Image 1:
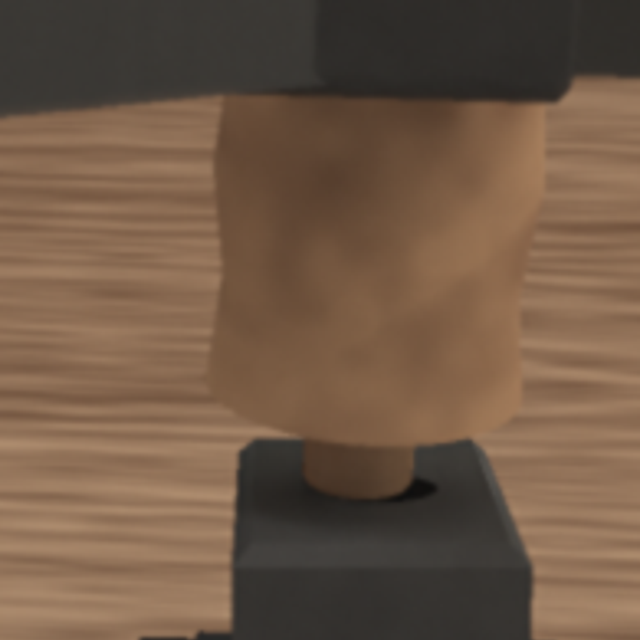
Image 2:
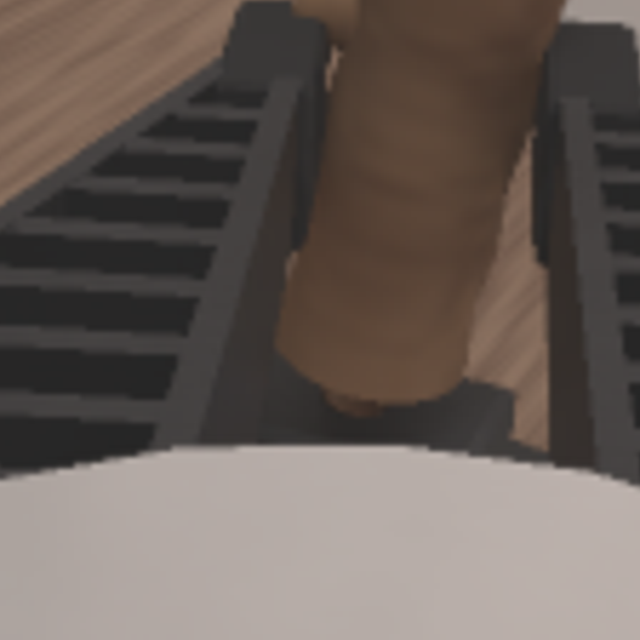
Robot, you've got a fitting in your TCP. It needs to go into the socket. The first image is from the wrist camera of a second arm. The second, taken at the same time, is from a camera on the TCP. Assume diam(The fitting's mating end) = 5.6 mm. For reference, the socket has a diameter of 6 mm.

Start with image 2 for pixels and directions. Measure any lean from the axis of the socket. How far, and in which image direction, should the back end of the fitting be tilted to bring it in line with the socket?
10° to the left

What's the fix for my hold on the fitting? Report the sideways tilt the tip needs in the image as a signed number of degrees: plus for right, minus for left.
10°

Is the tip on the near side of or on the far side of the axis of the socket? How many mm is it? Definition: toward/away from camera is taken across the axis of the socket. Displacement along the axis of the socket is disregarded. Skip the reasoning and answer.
near side, 1.2 mm
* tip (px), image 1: (356, 477)
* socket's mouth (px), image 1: (379, 487)
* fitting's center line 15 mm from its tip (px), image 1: (378, 189)
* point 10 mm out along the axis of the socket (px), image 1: (382, 293)
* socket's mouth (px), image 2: (357, 394)
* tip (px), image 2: (355, 396)
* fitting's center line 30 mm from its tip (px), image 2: (442, 62)
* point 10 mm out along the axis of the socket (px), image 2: (364, 284)
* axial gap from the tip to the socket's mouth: 0.6 mm
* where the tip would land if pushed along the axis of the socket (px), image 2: (355, 402)
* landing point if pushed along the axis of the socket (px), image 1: (356, 489)
